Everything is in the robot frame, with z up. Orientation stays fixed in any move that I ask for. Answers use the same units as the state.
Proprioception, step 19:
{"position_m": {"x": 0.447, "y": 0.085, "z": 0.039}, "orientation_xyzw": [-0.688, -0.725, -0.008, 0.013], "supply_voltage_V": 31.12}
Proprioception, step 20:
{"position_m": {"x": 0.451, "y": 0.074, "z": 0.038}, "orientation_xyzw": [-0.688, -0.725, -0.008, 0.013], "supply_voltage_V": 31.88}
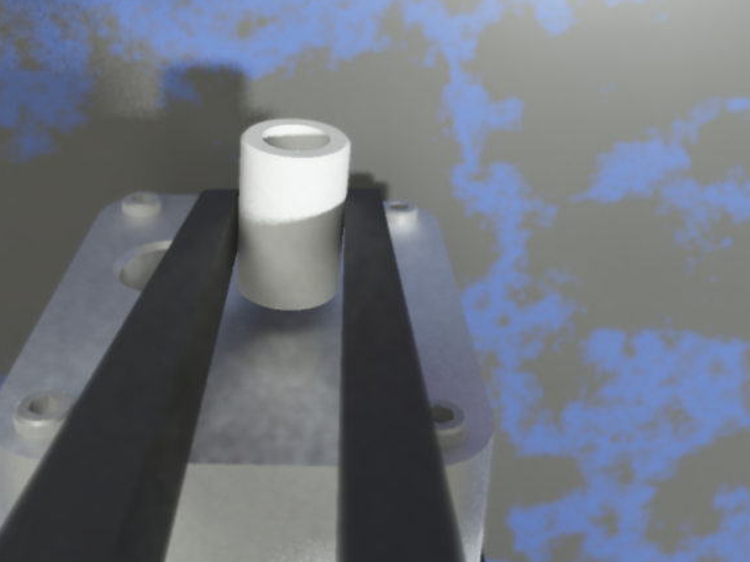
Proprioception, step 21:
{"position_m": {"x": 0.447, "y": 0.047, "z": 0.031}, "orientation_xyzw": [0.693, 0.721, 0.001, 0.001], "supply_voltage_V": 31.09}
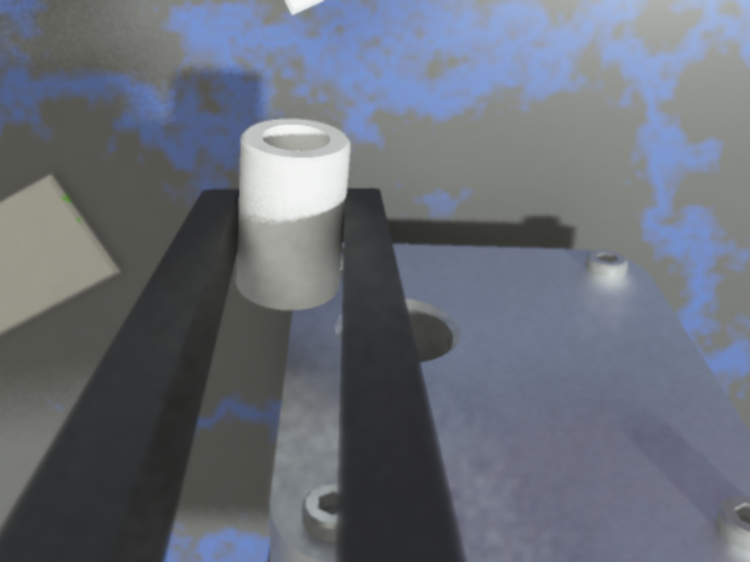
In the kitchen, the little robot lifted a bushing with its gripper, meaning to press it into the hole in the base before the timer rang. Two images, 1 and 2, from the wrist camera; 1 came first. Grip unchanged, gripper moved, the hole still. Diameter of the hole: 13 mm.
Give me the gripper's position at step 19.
{"x": 0.447, "y": 0.085, "z": 0.039}

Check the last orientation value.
[0.693, 0.721, 0.001, 0.001]
